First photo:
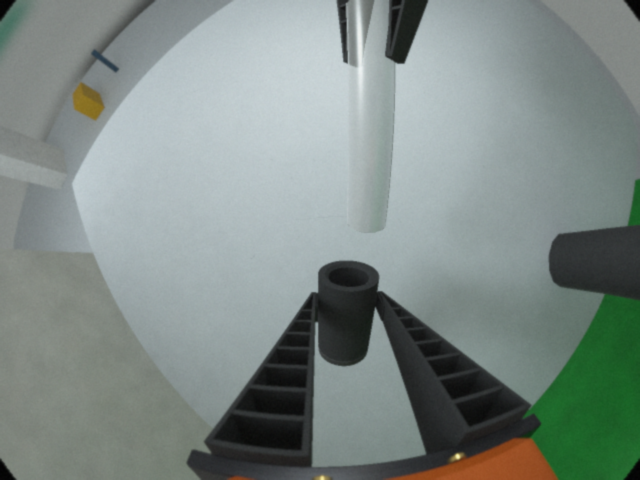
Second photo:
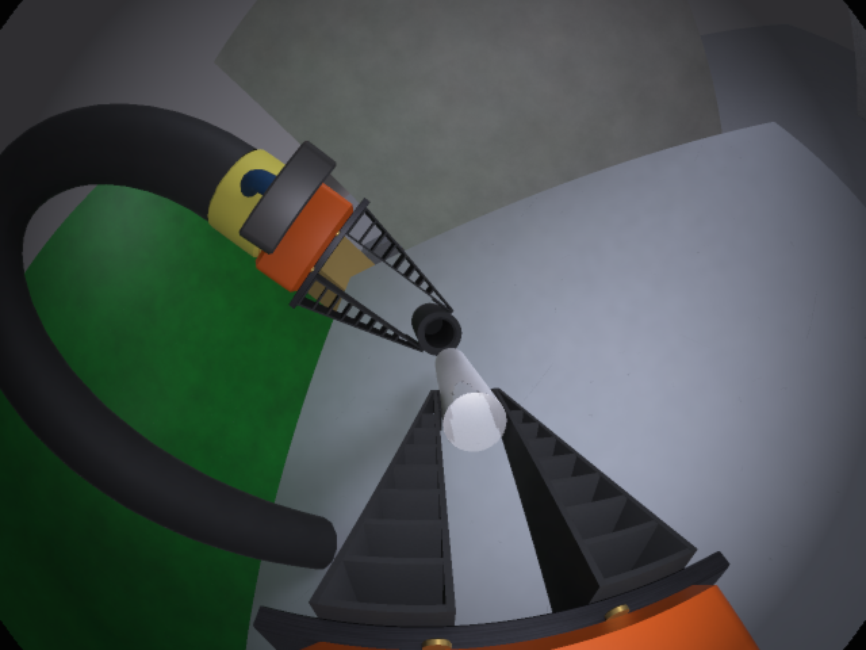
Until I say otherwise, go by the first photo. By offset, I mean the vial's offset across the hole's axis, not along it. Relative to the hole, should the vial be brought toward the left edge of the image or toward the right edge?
It should be brought toward the left edge.

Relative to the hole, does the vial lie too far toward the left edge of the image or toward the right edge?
It lies too far toward the right edge.

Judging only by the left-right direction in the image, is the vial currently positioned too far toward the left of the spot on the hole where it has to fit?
No

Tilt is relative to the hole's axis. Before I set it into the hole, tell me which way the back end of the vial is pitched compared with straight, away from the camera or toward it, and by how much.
Toward the camera by 10°

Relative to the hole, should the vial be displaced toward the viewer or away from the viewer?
Toward the viewer
